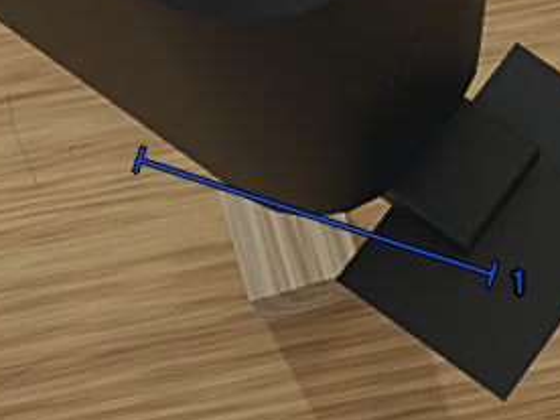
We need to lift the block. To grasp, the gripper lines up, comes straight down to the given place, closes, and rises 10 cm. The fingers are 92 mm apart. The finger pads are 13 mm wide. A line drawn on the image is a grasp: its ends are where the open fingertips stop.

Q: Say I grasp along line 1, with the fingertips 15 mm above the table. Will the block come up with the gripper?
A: Yes
